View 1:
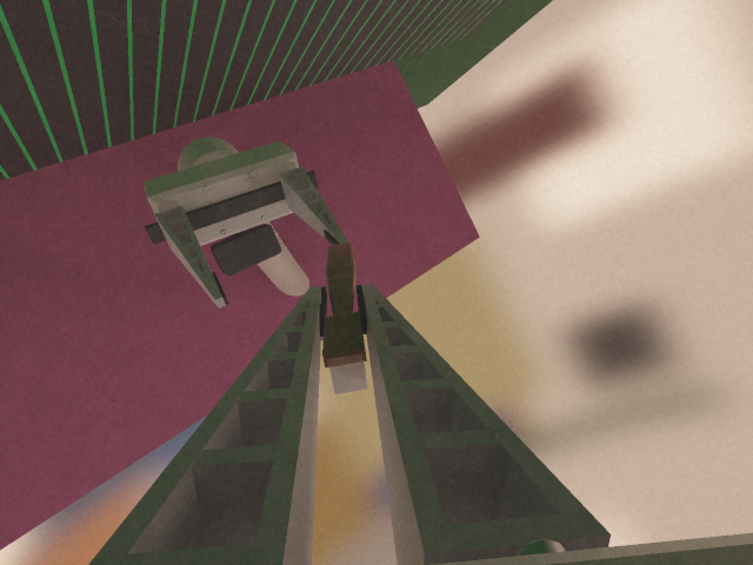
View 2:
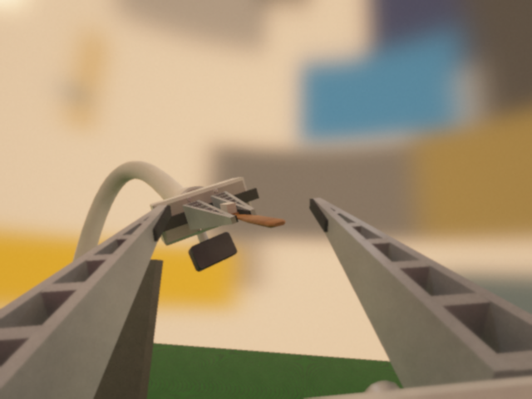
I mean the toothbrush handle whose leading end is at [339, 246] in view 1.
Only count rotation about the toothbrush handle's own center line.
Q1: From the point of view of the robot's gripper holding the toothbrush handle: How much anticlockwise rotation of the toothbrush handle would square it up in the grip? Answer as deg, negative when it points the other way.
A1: -6.9
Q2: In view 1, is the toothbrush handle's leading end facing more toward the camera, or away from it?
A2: Away
